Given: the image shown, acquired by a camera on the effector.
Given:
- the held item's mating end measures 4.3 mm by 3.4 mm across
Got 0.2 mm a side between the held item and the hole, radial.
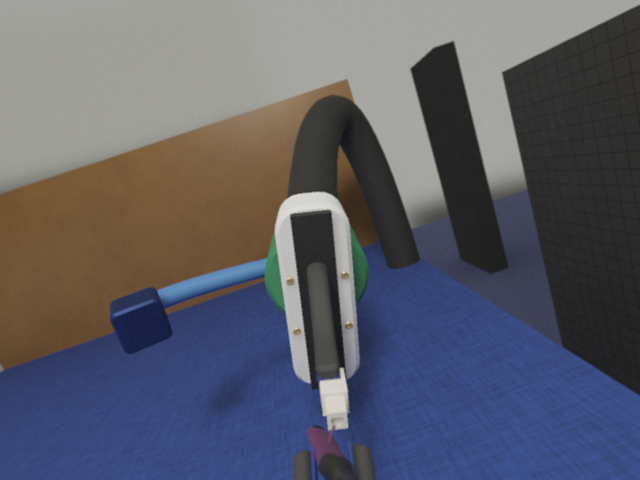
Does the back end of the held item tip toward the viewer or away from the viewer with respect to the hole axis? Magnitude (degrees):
28.5° toward
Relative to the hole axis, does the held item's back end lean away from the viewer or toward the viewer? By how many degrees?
28.5° toward
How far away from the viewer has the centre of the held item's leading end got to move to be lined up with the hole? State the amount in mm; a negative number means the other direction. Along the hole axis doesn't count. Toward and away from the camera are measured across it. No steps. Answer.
-0.7
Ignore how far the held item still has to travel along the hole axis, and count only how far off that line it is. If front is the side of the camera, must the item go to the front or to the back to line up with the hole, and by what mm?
To the front, 0.7 mm.
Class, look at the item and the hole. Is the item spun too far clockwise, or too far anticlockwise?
clockwise
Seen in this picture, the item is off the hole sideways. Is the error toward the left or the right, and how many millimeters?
Toward the left, 7.5 mm
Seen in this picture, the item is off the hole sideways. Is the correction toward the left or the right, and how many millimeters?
Toward the right, 7.5 mm
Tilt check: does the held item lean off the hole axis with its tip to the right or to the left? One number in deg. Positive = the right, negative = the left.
-7.3
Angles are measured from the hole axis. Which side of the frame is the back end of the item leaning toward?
Right
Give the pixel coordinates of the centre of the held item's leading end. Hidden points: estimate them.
[317, 428]
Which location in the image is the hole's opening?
[337, 421]
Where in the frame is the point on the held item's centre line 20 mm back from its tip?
[325, 446]
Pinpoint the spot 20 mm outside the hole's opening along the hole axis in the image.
[343, 467]
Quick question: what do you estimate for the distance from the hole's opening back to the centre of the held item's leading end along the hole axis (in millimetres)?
2.0
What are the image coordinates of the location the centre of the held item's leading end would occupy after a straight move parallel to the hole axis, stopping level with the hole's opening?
[317, 424]
